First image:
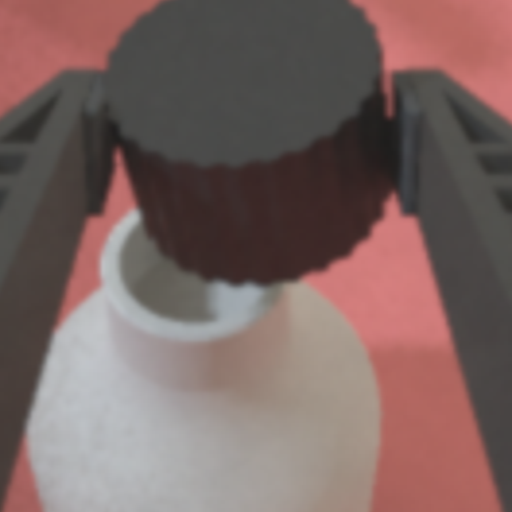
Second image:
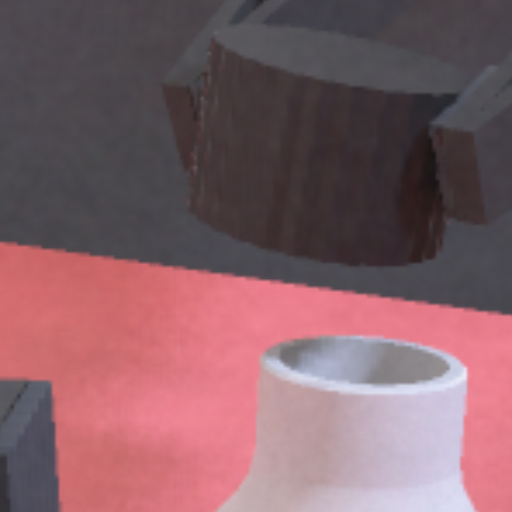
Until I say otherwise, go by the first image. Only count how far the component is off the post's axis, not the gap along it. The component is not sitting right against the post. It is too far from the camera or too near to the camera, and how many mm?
Too near to the camera, by 1.1 mm.
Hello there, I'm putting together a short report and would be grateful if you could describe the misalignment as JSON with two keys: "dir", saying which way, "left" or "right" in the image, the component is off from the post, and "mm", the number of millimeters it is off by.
{"dir": "right", "mm": 9.4}
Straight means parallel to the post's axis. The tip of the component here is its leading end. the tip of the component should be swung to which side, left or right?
left
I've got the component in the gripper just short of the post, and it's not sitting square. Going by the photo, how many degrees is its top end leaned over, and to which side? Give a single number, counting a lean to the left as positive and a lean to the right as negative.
8.1°
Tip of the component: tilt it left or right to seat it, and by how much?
Left by 8.1°
